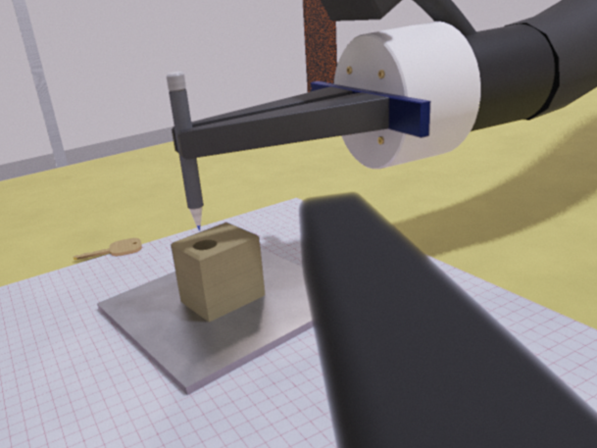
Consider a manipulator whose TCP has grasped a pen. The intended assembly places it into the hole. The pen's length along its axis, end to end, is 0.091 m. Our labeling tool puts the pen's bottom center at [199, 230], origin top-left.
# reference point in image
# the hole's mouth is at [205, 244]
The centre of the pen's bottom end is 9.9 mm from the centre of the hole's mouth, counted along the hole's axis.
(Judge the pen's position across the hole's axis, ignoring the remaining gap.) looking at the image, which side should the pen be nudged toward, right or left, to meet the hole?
right
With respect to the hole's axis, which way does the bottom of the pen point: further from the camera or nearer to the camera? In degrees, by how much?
0 degrees
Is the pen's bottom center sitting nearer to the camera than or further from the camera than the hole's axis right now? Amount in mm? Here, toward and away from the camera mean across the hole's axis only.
0 mm
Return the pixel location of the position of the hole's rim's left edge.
[192, 246]
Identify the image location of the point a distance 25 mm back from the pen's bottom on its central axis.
[193, 191]
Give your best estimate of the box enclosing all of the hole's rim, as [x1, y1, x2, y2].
[192, 239, 217, 250]
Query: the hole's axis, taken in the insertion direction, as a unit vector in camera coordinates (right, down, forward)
[0.13, 0.89, 0.43]
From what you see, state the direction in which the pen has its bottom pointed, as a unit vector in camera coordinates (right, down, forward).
[0.13, 0.89, 0.43]
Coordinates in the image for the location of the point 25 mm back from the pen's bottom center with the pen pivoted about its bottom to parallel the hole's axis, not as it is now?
[193, 191]
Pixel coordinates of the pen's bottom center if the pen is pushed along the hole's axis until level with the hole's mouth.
[201, 245]
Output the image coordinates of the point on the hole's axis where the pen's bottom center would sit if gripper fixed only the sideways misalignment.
[202, 229]
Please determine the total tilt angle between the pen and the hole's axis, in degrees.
0
